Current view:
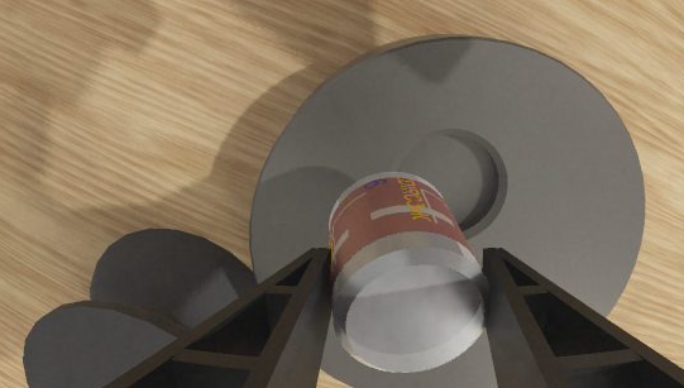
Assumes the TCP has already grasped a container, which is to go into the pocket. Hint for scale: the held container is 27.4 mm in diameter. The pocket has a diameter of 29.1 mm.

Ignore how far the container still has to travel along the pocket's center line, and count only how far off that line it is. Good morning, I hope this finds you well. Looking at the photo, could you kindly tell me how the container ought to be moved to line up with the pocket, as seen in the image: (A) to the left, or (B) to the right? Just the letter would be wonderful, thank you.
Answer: B
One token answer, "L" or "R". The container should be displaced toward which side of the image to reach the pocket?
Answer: R
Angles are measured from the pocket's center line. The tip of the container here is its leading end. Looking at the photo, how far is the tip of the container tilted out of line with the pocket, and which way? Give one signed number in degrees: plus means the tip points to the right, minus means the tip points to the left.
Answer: -3°
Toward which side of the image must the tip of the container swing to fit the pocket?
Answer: Right
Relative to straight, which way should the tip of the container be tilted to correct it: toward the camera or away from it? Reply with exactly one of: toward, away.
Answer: away
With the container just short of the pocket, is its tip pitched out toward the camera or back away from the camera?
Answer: Out toward the camera
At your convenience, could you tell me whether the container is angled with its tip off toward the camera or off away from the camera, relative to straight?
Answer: Toward
